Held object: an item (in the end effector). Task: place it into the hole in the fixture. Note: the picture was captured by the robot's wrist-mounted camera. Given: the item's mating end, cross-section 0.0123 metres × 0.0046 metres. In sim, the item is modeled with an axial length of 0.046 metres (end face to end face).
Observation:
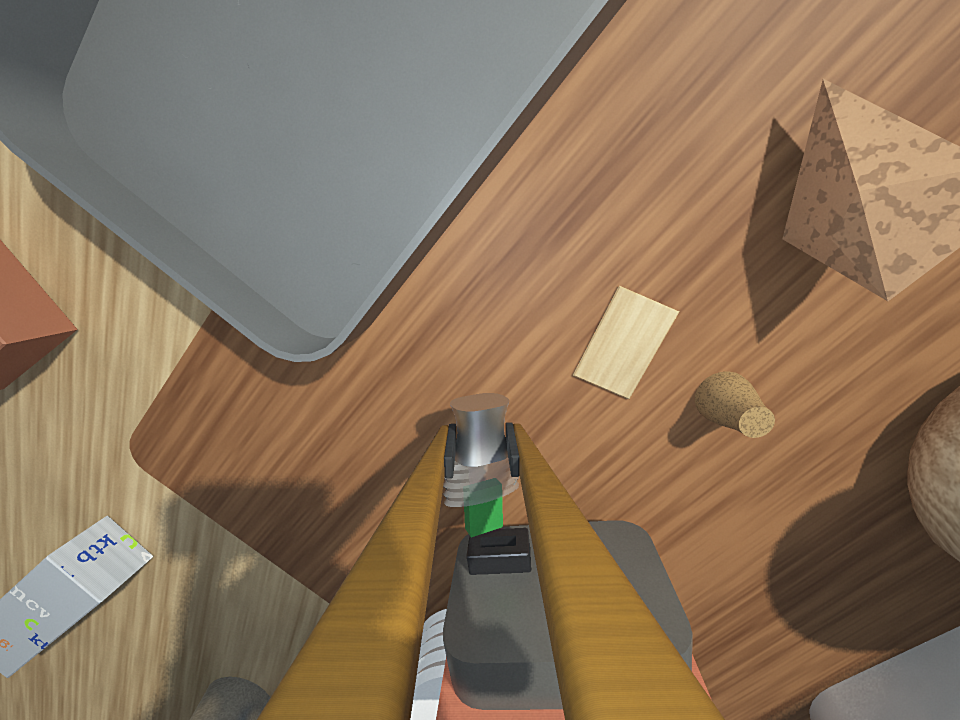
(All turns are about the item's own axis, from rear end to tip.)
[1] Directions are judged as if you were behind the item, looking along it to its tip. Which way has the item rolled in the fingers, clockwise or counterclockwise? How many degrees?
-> 24.5° counterclockwise
